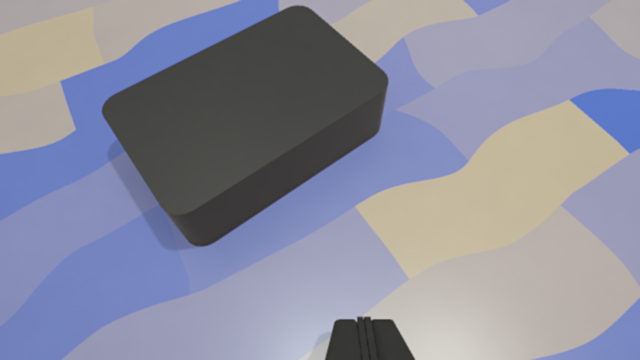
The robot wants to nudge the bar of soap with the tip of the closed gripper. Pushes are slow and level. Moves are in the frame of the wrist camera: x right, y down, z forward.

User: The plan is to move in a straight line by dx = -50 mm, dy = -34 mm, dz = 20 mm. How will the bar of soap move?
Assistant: It slides, and turns clockwise by about 15° (seen from above).
